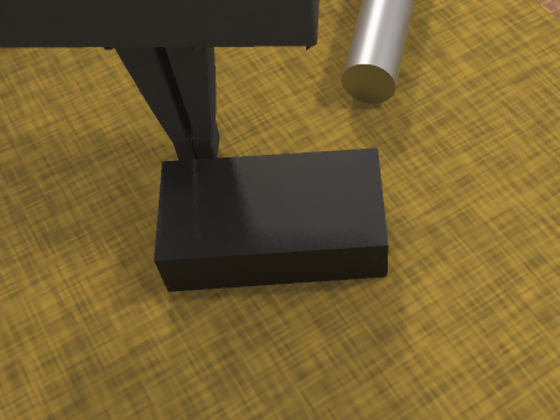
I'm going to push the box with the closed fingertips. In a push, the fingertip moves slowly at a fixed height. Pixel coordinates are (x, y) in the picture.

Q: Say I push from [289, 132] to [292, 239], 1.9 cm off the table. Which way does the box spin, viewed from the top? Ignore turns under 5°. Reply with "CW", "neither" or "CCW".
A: CW
